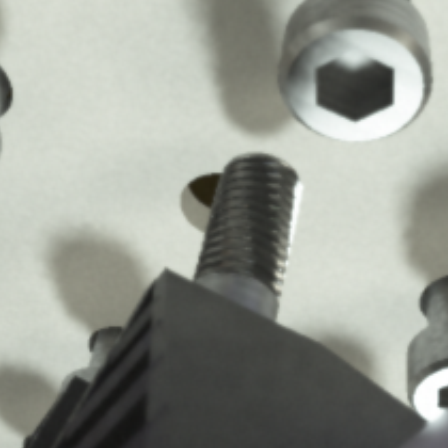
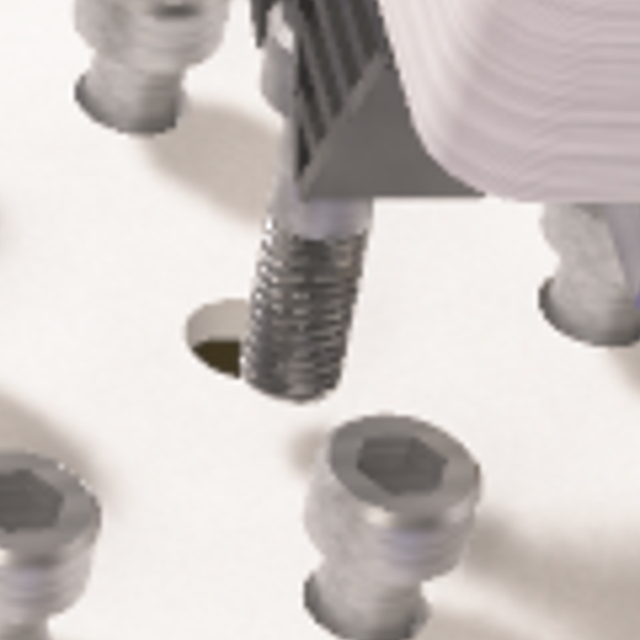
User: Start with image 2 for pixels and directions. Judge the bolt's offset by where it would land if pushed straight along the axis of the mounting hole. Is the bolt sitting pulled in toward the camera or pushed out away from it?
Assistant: Pulled in toward the camera, 9 mm.
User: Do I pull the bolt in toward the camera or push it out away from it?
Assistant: Push it out away from the camera, 9 mm.
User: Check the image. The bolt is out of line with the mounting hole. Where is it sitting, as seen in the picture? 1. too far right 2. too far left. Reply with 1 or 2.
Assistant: 1
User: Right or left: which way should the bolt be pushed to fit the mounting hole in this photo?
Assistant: It should be pushed to the left.
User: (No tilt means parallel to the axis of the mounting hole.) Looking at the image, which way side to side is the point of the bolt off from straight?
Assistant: Right
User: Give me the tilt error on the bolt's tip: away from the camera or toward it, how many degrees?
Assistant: Toward the camera, 6°
